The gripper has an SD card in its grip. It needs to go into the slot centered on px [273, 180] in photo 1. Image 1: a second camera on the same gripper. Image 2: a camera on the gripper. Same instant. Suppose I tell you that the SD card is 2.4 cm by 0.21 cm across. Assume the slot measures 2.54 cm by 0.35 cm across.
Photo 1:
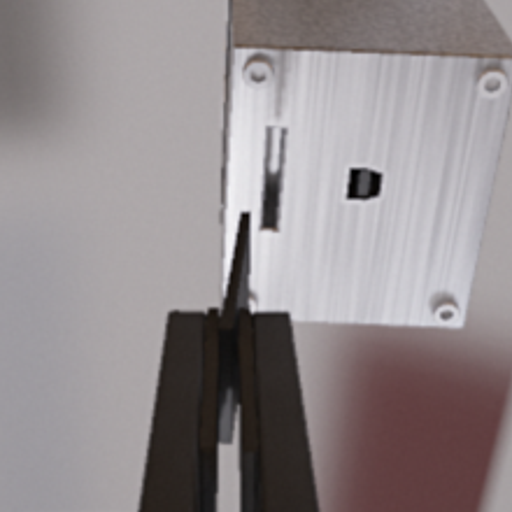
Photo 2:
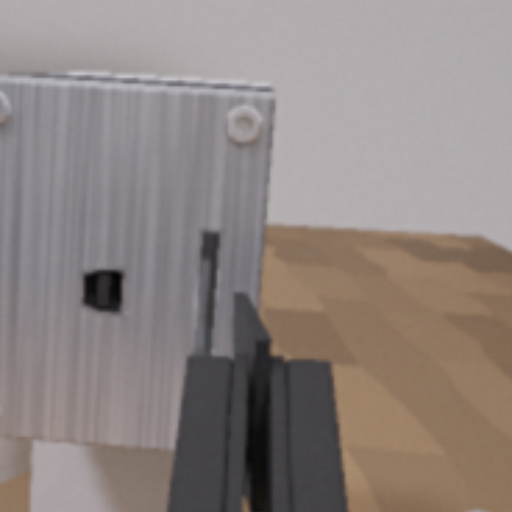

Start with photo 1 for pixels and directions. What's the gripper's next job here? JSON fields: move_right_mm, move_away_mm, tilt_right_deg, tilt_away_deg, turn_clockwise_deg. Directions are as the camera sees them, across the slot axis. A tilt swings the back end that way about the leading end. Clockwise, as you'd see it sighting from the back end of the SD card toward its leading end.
{"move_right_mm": 6.2, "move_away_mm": 3.8, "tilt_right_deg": 6, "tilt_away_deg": 0, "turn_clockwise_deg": 2}
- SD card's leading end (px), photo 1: (245, 265)
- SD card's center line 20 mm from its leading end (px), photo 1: (233, 337)
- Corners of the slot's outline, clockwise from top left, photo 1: (268, 128), (285, 129), (277, 229), (261, 229)
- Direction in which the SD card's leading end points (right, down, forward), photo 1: [0.12, -0.50, 0.86]
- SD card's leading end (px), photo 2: (237, 366)
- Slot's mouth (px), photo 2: (206, 298)
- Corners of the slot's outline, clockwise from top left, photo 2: (201, 232), (220, 233), (211, 363), (193, 362)
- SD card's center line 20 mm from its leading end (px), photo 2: (251, 402)
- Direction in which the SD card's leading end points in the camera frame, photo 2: [-0.02, -0.16, 0.99]
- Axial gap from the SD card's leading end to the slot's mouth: 36 mm
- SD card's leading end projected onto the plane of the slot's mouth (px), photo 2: (239, 317)
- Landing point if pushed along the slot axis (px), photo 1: (243, 166)
